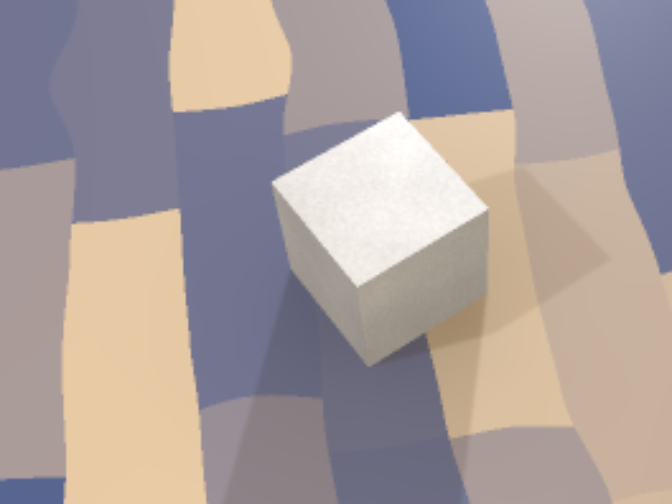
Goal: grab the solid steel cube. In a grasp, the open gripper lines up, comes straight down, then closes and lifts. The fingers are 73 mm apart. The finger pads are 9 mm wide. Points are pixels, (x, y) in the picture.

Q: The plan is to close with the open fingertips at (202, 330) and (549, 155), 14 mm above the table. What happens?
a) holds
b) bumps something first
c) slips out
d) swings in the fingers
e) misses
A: a
